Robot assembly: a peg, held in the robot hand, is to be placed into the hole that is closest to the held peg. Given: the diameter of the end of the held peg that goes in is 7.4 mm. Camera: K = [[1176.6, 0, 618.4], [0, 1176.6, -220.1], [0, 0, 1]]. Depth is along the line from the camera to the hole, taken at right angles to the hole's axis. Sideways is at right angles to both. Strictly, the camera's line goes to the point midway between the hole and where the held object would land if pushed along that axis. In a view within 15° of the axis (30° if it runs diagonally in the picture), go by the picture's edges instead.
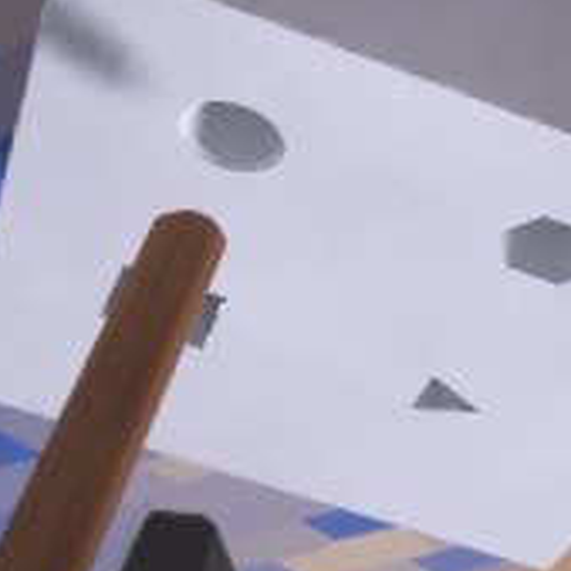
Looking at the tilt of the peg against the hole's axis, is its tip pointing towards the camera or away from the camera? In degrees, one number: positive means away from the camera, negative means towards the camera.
0

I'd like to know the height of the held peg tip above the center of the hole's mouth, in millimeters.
8 mm

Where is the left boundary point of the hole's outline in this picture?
(186, 121)

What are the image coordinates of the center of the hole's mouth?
(232, 137)

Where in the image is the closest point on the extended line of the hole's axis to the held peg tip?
(201, 206)

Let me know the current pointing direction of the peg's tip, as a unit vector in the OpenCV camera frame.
[0.09, -0.56, 0.82]

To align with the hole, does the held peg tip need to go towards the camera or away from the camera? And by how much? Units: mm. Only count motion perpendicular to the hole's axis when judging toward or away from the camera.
Towards, 3 mm

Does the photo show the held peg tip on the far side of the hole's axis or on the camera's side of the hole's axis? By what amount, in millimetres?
Far side, 3 mm

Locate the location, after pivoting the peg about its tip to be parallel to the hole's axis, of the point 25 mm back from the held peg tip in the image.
(72, 496)

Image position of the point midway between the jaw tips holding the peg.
(61, 517)

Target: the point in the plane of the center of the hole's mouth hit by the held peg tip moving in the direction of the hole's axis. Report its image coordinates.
(225, 156)

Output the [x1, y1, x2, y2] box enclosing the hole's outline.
[185, 106, 278, 168]

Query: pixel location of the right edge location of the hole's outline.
(277, 154)
